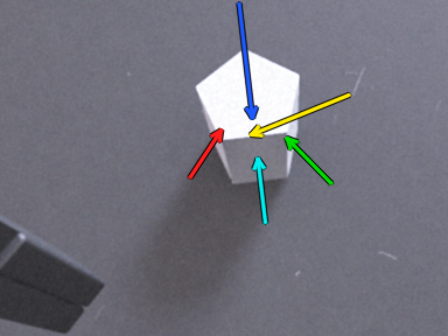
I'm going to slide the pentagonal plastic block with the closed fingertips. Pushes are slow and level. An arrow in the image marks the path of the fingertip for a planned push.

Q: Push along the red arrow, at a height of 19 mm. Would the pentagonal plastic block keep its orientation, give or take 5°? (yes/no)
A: no
